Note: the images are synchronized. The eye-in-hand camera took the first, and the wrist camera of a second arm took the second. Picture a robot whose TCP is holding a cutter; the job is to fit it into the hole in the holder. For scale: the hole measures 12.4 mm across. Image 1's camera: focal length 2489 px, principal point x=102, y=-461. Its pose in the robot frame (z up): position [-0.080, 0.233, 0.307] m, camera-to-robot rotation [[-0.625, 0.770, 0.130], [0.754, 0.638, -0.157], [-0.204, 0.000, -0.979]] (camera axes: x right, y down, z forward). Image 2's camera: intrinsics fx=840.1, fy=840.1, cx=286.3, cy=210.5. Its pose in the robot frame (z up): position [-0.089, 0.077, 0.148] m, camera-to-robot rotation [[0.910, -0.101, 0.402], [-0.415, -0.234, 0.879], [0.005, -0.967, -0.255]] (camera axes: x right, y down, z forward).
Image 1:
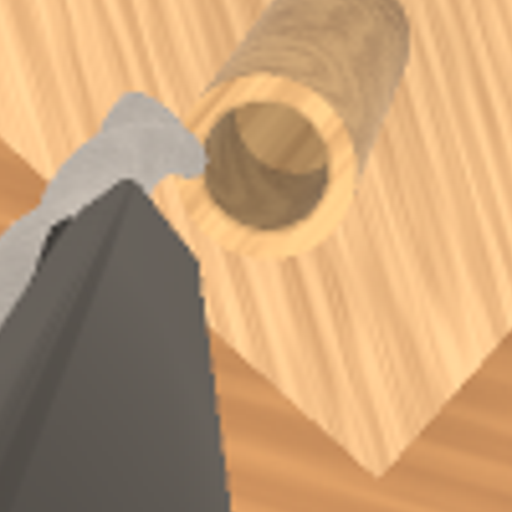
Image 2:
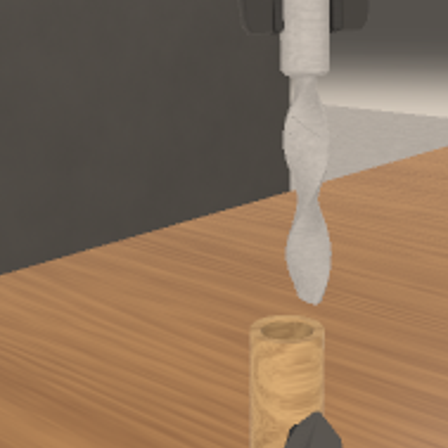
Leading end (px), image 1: x=160, y=134
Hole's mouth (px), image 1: x=264, y=166
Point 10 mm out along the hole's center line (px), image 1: x=248, y=193
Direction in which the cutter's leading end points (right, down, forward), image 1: [0.18, 0.02, 0.98]
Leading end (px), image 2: x=309, y=296
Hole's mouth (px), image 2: x=287, y=328
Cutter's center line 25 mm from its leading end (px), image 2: x=307, y=187
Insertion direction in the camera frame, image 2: [0.00, 0.97, 0.25]
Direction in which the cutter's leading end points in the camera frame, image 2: [0.02, 0.96, 0.26]
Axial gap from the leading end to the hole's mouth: 11 mm
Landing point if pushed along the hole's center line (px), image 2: x=308, y=343
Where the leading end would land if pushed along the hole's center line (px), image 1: x=181, y=107
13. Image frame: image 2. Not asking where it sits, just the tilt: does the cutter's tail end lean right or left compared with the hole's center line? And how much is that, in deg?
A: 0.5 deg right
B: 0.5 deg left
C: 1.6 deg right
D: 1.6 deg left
D
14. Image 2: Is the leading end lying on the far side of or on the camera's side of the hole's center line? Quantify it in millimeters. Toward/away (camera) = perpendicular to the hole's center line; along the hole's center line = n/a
8 mm to the camera's side
